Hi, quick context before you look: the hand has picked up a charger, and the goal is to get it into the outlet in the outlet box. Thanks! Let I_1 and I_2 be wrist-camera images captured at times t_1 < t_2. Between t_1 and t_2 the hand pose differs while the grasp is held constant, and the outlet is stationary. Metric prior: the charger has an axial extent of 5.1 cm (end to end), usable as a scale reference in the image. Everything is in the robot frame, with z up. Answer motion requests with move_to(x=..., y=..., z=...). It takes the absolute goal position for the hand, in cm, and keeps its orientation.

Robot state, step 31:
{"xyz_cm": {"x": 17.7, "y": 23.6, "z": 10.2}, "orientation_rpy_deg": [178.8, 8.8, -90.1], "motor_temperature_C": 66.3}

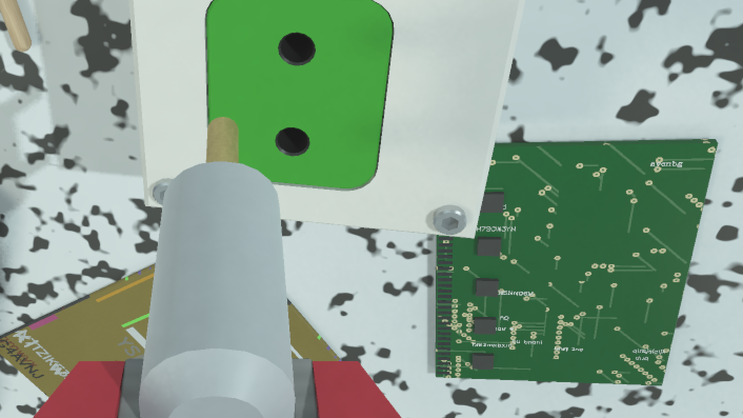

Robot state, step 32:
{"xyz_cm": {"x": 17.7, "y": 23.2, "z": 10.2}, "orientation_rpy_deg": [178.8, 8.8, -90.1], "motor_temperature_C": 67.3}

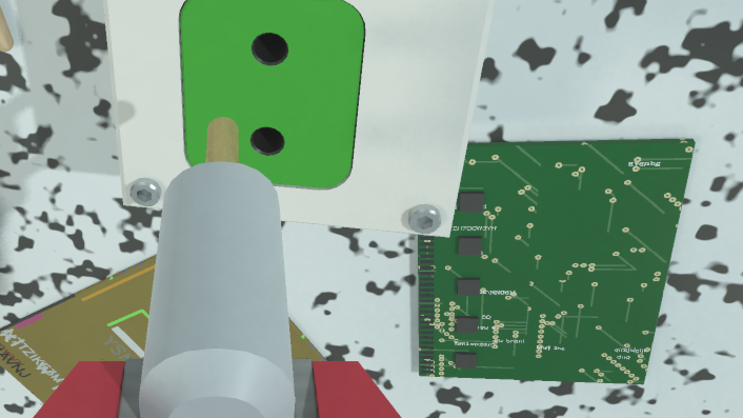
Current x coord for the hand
17.7 cm
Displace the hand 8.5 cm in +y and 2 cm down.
move_to(x=17.7, y=31.7, z=8.2)
